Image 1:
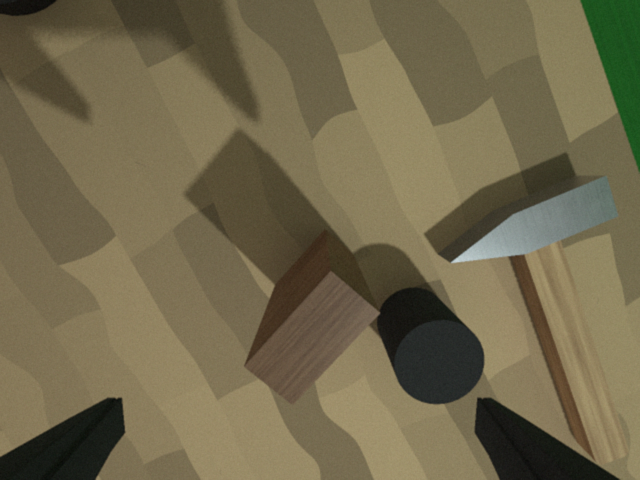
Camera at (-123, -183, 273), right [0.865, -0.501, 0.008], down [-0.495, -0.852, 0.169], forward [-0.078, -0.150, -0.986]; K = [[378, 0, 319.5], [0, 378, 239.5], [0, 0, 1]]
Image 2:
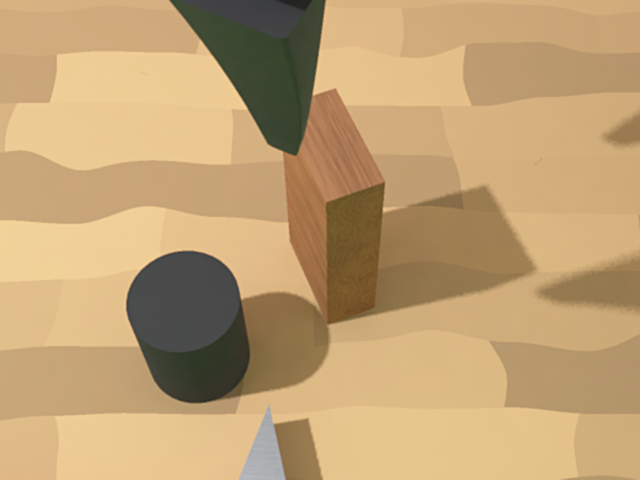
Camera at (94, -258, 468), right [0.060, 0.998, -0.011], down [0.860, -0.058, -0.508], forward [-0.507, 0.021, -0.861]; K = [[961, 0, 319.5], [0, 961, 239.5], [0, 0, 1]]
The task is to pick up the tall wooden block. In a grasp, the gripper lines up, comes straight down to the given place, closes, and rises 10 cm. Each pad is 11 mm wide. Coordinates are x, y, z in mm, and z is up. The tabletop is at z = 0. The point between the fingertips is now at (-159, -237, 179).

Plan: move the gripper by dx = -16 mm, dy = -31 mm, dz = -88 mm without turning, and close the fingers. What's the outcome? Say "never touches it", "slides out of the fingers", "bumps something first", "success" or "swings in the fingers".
slides out of the fingers

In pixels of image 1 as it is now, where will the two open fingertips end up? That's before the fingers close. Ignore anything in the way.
(219, 368) and (404, 368)

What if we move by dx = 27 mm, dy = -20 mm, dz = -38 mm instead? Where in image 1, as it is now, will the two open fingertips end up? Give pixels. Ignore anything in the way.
(265, 358) and (520, 359)

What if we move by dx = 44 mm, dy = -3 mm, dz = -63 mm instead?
(288, 280) and (510, 281)

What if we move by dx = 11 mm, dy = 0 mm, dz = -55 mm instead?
(212, 320) and (443, 320)
